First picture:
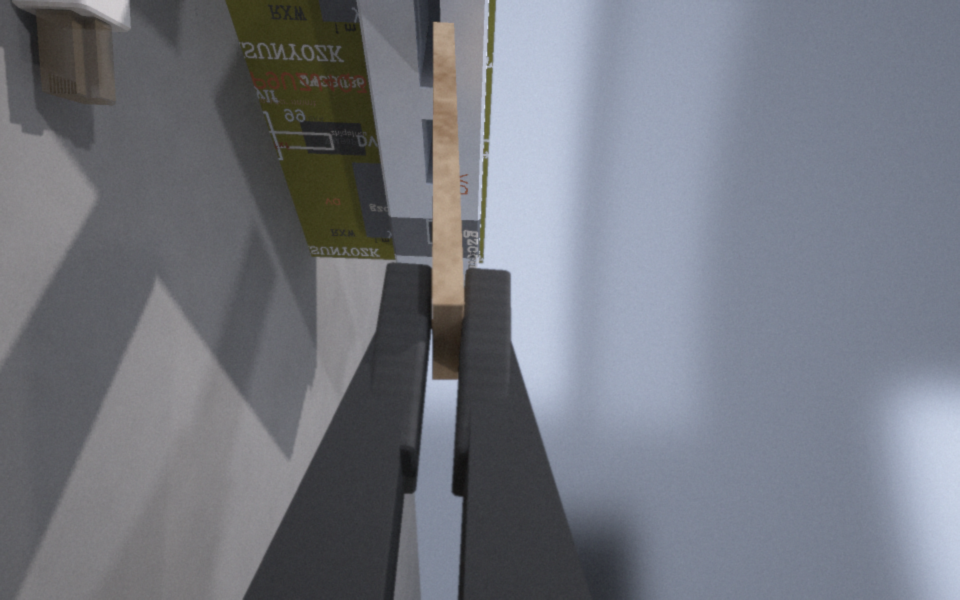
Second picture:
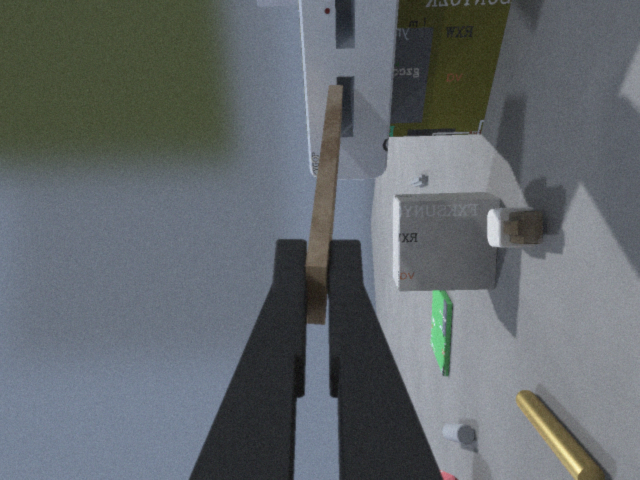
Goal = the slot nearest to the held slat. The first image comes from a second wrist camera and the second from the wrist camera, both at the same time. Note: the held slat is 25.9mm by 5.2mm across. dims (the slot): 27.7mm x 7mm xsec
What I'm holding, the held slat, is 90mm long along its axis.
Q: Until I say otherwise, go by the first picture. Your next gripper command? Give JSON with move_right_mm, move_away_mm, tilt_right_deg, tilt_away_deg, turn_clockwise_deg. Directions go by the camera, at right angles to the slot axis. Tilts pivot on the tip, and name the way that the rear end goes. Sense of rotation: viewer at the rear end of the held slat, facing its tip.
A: {"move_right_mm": -4.7, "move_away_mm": -1.2, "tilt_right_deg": -4, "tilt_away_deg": 2, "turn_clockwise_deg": -3}
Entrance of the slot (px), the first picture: [428, 44]
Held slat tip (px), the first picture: [442, 68]
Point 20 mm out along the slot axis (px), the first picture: [422, 87]
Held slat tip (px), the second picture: [334, 115]
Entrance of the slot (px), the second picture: [345, 108]
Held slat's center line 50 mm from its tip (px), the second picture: [326, 199]
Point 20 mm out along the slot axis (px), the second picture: [347, 135]
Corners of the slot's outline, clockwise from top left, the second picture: [336, 76], [354, 76], [353, 137], [337, 137]
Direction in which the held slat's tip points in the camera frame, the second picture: [0.08, -0.72, 0.69]
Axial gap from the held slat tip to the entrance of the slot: 8 mm
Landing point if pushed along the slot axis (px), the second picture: [334, 104]
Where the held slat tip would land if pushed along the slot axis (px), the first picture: [444, 52]
